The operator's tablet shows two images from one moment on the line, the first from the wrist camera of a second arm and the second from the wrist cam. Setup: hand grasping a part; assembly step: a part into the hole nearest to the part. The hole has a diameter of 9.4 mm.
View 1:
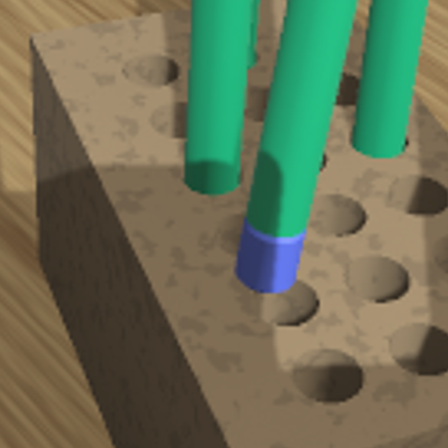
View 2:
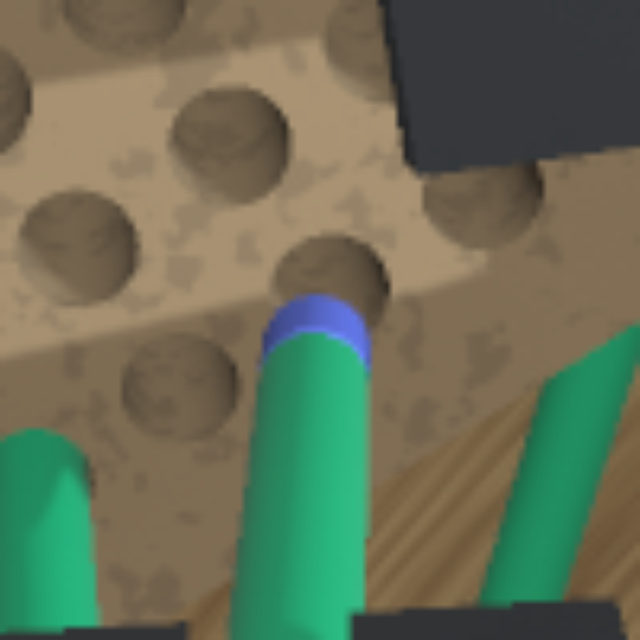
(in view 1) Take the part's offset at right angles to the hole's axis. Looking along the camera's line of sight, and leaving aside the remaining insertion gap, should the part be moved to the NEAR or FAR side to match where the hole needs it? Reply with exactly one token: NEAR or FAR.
NEAR
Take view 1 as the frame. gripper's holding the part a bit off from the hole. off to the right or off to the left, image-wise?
to the left
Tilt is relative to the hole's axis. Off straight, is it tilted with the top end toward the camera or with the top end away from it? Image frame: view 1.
Top away
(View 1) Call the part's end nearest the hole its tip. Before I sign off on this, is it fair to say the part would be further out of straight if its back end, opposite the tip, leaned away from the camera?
Yes
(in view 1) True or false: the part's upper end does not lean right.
false
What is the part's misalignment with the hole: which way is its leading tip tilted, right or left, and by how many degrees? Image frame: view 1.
Left, 5 degrees
